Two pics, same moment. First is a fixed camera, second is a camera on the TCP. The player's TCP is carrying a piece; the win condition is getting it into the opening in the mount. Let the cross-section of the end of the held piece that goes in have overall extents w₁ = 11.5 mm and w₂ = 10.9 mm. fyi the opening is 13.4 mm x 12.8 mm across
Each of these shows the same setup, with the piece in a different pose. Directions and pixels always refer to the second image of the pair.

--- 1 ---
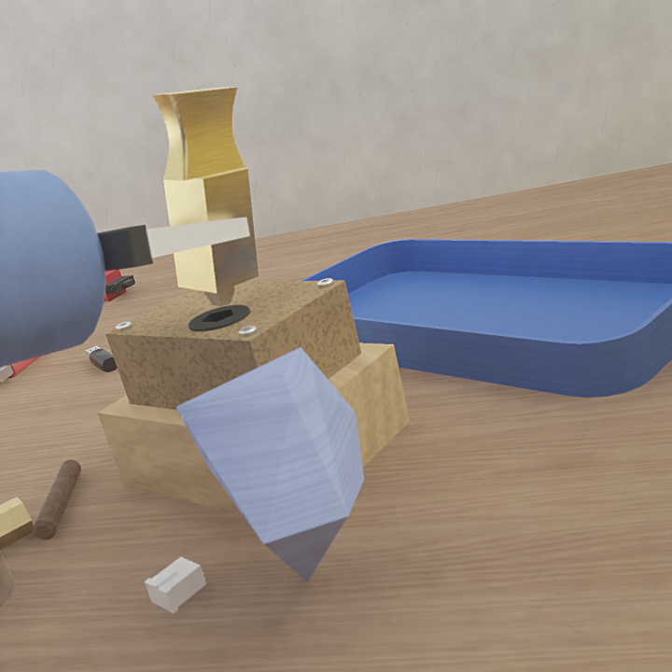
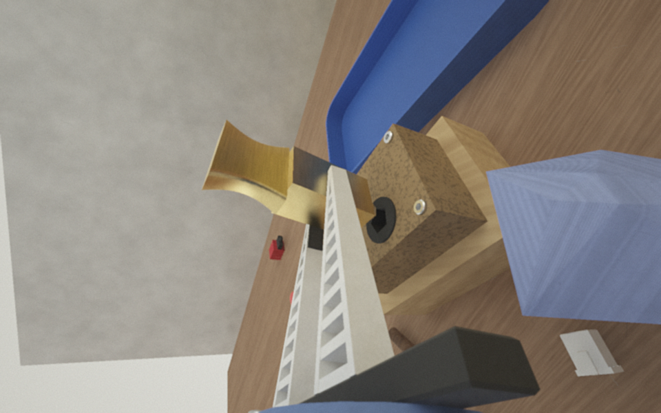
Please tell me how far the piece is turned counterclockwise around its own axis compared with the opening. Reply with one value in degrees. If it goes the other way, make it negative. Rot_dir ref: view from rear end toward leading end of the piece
0
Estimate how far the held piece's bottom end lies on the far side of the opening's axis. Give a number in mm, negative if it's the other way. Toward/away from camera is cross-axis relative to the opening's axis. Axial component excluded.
0
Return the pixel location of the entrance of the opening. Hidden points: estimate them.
[378, 219]
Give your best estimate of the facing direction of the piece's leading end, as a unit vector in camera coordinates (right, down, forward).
[0.84, 0.31, 0.44]

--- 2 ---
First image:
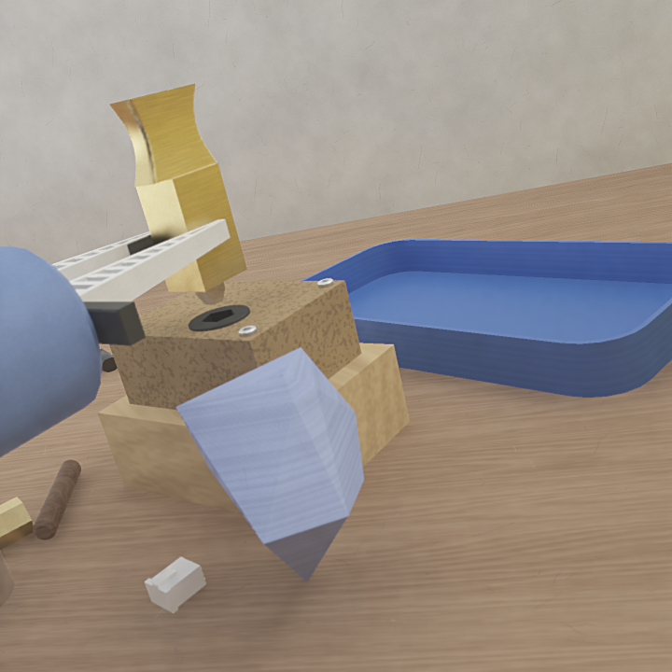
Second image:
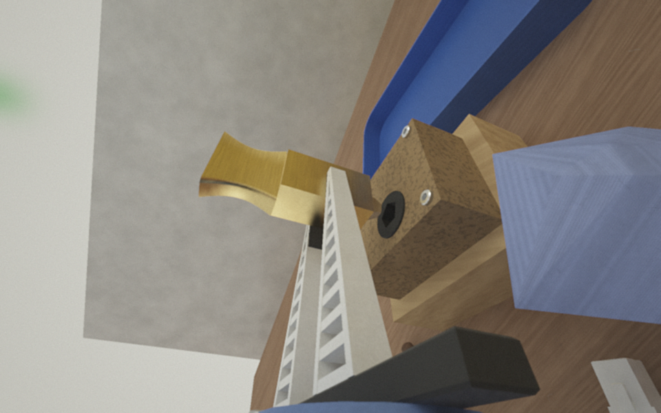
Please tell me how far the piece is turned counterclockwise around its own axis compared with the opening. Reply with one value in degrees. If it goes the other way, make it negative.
0
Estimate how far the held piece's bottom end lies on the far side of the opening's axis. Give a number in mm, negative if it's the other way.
0
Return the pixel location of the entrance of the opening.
[388, 213]
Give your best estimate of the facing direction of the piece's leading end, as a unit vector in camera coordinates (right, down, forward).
[0.93, 0.27, 0.26]

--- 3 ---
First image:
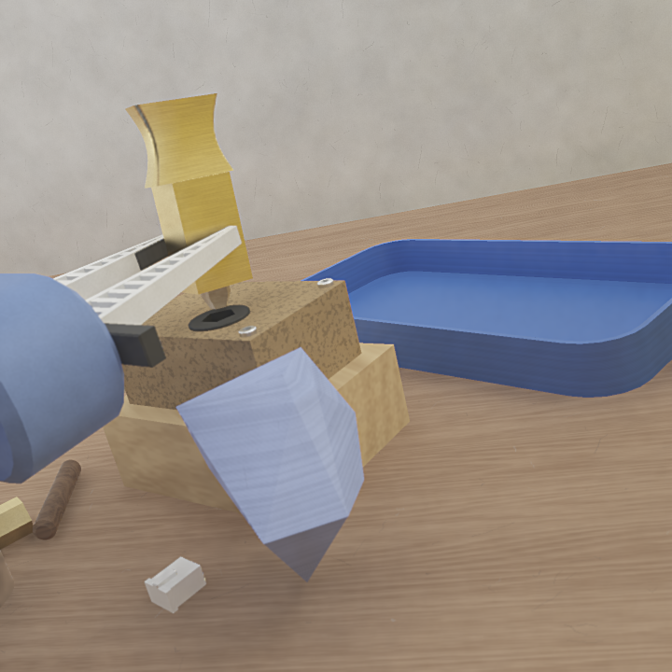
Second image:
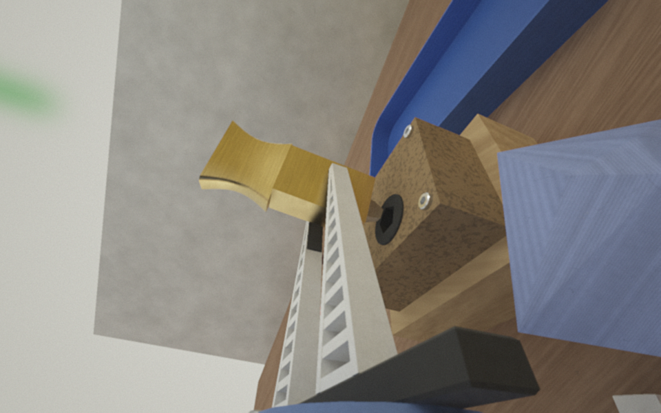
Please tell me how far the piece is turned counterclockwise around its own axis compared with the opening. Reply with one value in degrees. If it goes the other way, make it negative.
-18
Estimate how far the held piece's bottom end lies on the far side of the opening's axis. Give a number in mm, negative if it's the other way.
4
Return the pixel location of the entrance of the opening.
[386, 218]
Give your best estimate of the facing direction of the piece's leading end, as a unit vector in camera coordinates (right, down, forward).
[0.93, 0.34, 0.12]
